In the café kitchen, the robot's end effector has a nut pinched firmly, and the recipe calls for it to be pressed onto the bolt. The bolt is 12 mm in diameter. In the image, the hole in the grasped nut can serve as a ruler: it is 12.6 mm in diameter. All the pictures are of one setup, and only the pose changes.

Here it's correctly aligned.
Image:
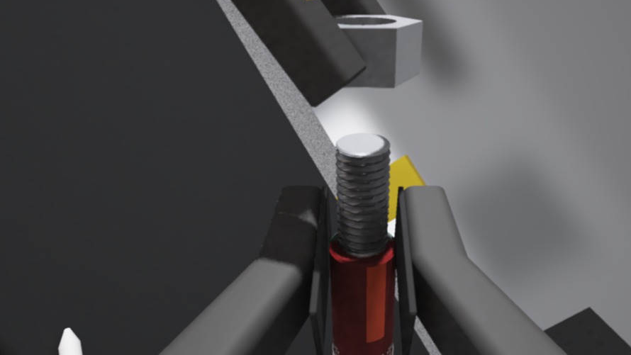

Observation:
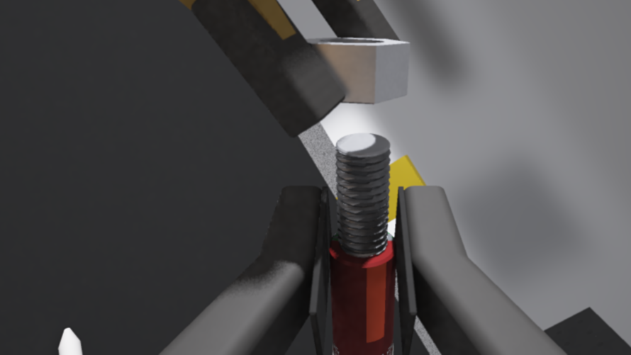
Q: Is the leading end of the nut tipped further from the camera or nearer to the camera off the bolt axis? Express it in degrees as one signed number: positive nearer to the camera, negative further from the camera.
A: 6

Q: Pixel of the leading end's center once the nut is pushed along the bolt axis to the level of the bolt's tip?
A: x=352, y=141

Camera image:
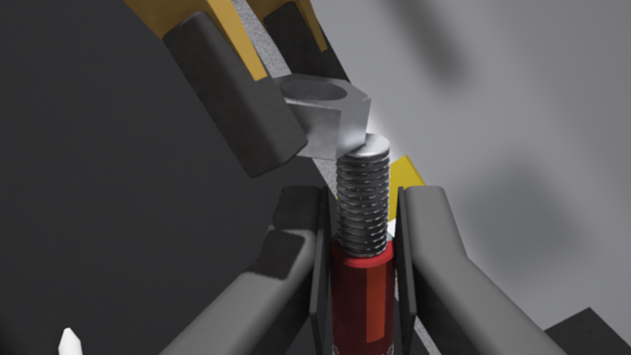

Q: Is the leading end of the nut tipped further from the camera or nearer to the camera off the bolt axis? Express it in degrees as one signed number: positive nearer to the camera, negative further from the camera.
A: -1

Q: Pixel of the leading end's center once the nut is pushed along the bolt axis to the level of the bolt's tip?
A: x=311, y=144

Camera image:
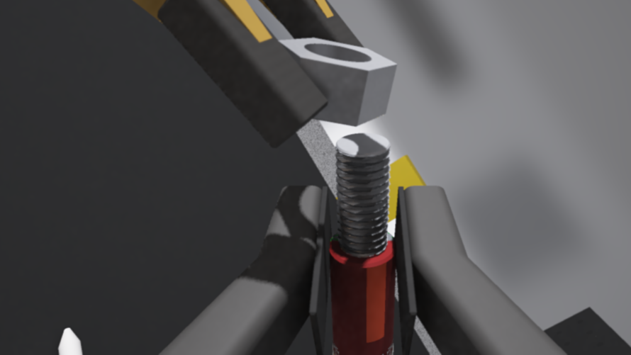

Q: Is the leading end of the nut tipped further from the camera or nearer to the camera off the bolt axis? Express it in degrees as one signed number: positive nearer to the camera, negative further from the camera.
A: -1

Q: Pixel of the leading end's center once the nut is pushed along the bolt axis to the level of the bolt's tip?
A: x=331, y=148
